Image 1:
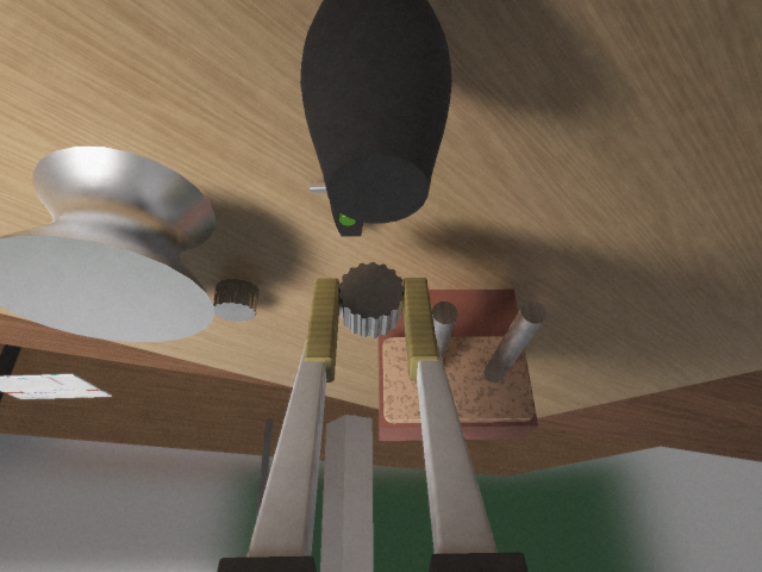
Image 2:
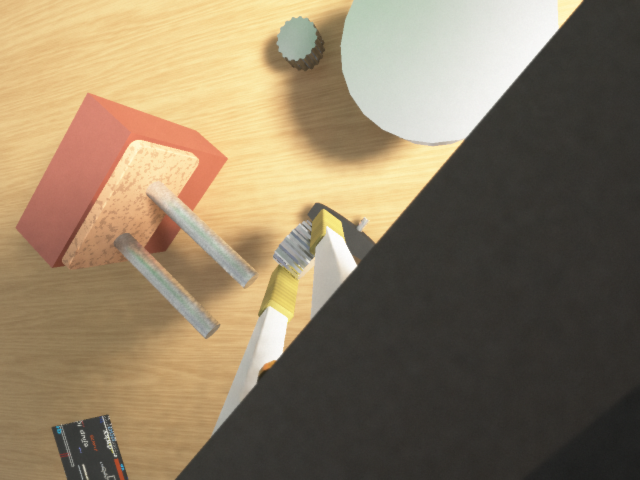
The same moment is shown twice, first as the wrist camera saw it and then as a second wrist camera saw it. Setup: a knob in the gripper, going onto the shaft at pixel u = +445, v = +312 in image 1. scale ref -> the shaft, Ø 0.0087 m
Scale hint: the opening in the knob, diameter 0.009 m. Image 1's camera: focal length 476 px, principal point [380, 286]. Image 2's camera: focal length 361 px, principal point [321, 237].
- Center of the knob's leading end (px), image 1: [370, 310]
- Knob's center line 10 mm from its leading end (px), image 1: [371, 294]
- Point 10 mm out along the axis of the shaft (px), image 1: [449, 298]
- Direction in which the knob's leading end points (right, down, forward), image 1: [-0.04, 0.53, 0.85]
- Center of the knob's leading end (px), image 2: [290, 239]
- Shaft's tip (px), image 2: [251, 281]
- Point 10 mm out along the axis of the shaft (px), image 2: [268, 297]
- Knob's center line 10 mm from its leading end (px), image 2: [309, 256]
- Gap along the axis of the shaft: 2.3 mm
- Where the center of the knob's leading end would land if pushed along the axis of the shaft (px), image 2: [286, 235]
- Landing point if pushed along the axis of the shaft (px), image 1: [370, 313]
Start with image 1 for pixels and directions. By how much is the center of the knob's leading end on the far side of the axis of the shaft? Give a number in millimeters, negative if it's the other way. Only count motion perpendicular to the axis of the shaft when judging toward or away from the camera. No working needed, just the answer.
-4.3
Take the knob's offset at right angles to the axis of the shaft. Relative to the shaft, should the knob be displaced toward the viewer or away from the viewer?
Away from the viewer
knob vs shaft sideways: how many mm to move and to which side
24.7 mm, right
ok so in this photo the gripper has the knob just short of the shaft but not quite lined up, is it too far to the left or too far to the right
too far to the left
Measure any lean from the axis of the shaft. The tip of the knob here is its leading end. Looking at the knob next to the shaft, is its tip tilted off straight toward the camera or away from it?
Its tip is tilted off toward the camera.
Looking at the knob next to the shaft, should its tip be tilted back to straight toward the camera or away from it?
Its tip should be tilted back away from the camera.
